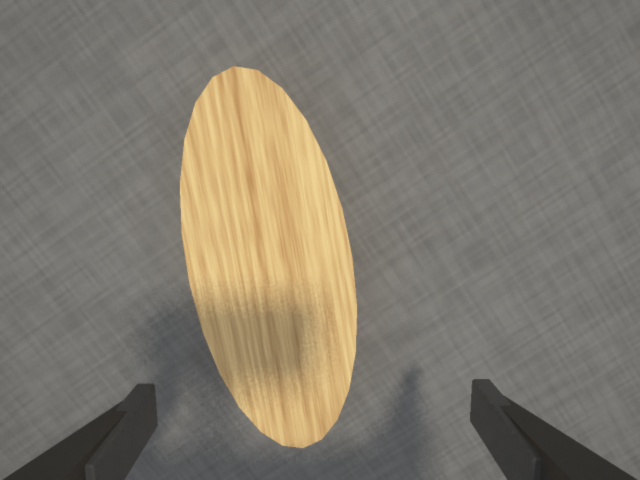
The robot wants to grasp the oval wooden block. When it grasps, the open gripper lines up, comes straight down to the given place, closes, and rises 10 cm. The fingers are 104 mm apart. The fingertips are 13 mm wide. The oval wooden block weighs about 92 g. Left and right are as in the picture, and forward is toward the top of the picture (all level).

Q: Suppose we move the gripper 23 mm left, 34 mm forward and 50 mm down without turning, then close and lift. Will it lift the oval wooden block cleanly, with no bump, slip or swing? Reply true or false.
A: true
